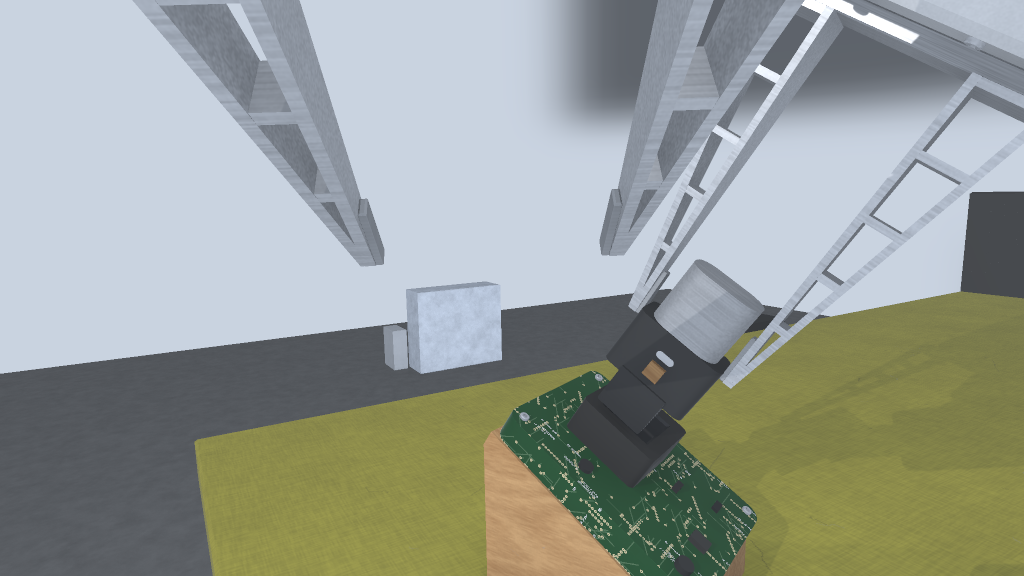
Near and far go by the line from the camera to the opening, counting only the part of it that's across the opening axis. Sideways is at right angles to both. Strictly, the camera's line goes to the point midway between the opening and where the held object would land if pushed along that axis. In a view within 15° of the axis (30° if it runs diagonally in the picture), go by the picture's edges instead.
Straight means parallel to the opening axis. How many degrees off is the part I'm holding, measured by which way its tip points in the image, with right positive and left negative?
-3°

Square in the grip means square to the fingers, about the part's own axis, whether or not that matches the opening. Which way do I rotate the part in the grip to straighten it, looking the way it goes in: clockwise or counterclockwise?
clockwise

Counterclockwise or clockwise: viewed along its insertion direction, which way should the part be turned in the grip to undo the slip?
It should be turned clockwise in the grip.

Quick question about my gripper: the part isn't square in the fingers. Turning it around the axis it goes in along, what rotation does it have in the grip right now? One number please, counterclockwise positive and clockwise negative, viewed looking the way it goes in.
4°

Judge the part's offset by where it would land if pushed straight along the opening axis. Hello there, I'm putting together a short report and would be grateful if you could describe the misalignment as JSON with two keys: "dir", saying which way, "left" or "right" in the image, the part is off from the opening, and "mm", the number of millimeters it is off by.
{"dir": "left", "mm": 5}

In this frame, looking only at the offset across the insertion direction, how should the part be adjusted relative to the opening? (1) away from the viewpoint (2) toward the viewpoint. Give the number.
1

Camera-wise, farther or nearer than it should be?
Nearer

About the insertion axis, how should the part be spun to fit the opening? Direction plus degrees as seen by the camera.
CW 4°
